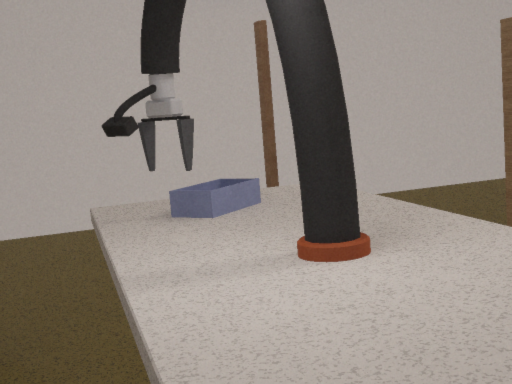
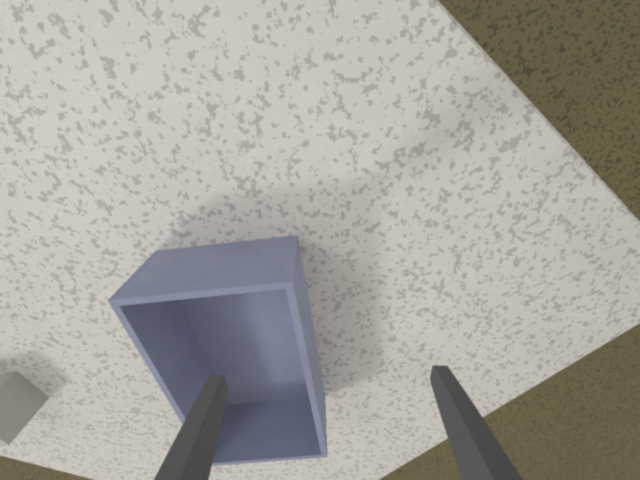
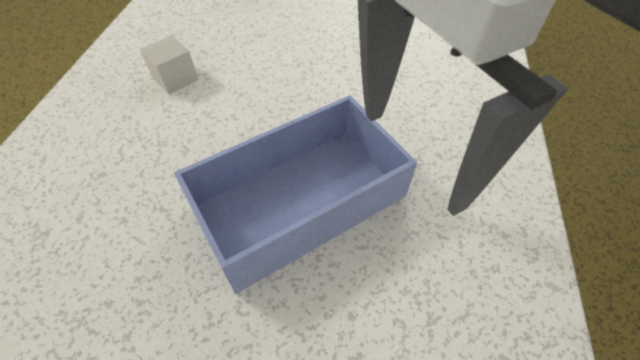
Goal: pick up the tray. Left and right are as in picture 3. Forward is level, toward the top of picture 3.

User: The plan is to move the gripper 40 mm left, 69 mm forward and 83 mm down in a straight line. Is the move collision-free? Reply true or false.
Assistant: false
